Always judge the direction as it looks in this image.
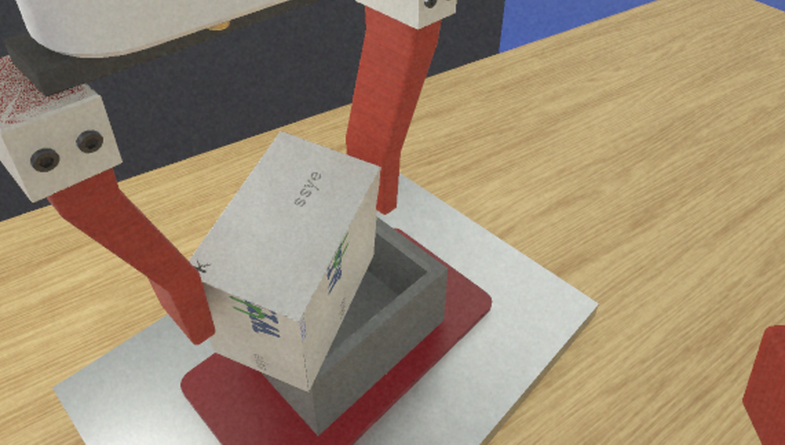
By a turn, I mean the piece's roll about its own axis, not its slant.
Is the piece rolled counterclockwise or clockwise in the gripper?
Counterclockwise

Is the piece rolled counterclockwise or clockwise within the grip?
Counterclockwise
